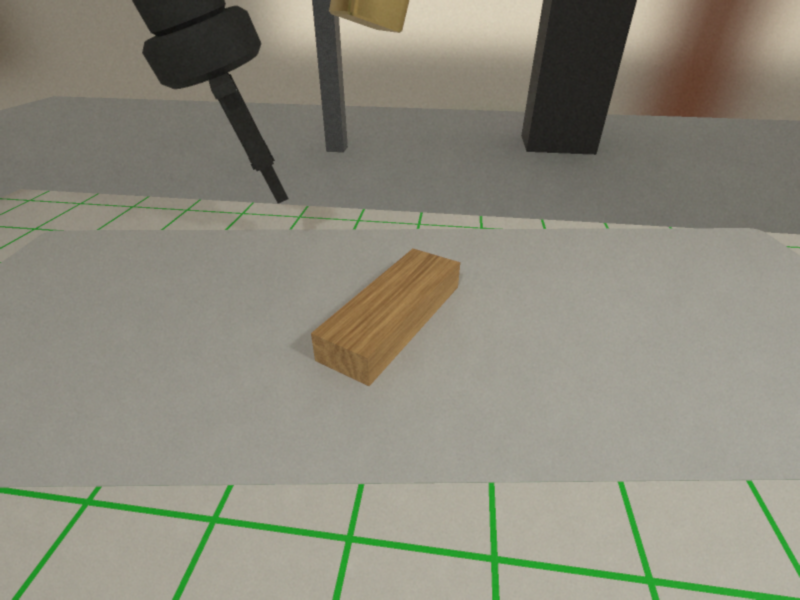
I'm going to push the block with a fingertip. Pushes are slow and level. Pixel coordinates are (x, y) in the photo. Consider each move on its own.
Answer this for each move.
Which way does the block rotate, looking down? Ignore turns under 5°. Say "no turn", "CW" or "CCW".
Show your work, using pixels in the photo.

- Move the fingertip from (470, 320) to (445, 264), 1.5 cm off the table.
Center of mass: (394, 307)
Looking along the push, its line passes 4.5 cm right of the center of mass.
Pushing on the right turns it counterclockwise.
Answer: CCW

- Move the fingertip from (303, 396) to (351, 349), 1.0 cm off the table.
Center of mass: (394, 307)
Looking along the push, its line passes 0.1 cm left of the center of mass.
That leaves almost no lever to turn it.
Answer: no turn

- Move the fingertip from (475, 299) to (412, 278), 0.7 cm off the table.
Center of mass: (394, 307)
Looking along the push, its line passes 4.3 cm right of the center of mass.
Pushing on the right turns it counterclockwise.
Answer: CCW
